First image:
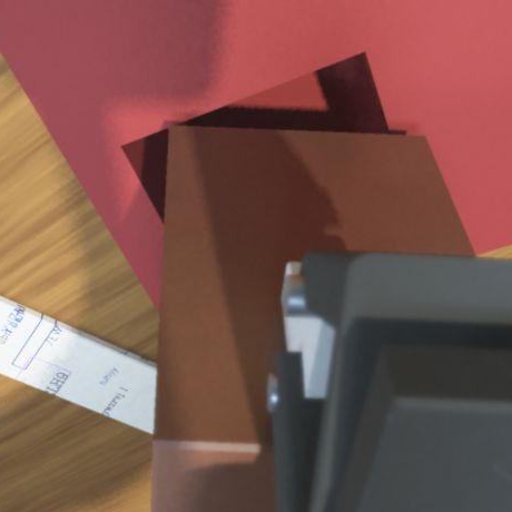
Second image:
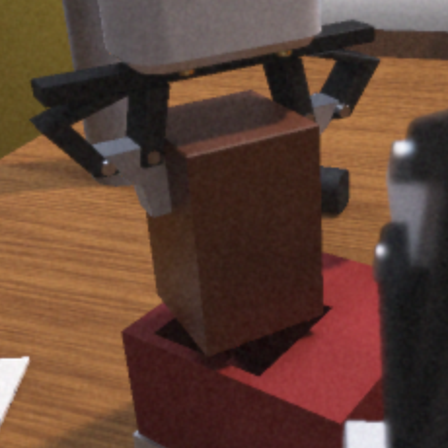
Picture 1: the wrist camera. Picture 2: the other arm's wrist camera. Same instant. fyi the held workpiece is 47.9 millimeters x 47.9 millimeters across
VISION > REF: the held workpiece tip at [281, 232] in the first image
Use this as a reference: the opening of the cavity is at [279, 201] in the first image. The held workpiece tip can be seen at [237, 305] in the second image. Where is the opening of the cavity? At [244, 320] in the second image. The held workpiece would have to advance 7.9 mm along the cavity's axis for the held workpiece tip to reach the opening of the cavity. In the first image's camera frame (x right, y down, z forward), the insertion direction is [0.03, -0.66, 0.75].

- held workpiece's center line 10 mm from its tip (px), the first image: [285, 262]
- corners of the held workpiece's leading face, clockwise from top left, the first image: [172, 126], [420, 137], [371, 319], [165, 311]
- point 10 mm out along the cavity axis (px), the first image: [283, 228]
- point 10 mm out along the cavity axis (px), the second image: [242, 298]
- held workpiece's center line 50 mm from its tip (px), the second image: [228, 187]
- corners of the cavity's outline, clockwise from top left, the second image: [153, 333], [232, 274], [333, 307], [259, 377]
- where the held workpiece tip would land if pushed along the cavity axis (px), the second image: [239, 322]
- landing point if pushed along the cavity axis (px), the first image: [278, 210]
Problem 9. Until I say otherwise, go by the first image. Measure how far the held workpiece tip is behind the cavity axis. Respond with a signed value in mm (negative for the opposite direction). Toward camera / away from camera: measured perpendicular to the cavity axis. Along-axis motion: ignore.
2.3
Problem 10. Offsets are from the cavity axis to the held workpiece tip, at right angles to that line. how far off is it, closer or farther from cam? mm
farther, 2.3 mm
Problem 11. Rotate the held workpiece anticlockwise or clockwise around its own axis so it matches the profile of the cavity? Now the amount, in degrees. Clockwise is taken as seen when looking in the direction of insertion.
anticlockwise, 26°
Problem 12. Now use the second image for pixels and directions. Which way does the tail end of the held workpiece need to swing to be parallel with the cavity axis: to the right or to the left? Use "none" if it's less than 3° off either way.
none
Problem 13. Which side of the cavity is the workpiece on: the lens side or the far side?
the lens side
